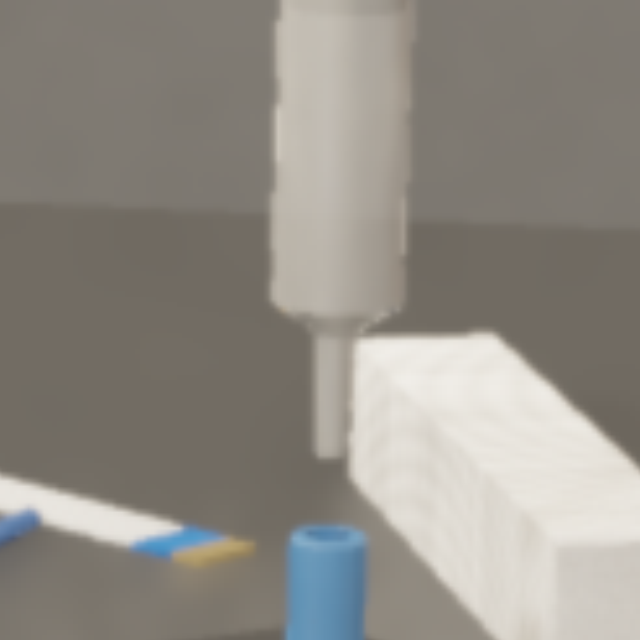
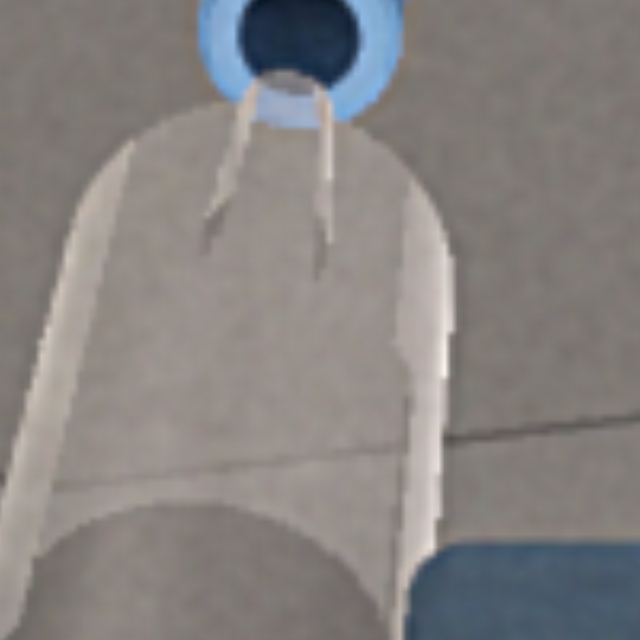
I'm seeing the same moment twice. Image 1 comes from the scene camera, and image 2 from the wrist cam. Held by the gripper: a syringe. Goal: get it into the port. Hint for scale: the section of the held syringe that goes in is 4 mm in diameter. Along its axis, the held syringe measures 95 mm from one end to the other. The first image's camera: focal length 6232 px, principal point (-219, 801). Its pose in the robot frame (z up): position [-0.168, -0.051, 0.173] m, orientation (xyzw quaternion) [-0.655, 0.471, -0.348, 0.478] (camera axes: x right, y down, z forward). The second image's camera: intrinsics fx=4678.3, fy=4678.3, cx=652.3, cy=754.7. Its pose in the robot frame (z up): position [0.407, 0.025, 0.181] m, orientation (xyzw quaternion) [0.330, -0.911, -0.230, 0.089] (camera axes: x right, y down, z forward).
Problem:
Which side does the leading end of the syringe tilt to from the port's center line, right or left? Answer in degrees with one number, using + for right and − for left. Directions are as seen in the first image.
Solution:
0
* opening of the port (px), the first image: (329, 534)
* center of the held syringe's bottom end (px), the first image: (331, 453)
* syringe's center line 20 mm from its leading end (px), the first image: (338, 241)
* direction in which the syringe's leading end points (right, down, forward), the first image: [-0.01, 0.95, 0.30]
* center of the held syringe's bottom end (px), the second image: (286, 115)
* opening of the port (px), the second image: (298, 36)
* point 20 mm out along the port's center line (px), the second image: (263, 254)
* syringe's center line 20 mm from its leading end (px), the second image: (247, 352)
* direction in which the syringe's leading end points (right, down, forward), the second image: [-0.01, -0.48, 0.88]
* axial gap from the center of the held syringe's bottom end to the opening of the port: 0.0078 m
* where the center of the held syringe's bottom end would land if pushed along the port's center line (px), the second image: (298, 36)
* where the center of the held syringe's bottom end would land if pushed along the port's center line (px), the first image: (329, 534)
